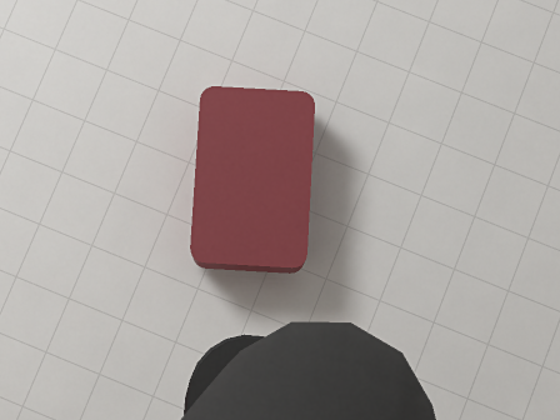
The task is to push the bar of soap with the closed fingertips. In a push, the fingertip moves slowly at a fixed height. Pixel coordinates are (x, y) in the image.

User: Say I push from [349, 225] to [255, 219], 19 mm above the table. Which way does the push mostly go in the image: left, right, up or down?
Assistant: left

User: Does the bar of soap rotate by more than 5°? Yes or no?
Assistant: Yes
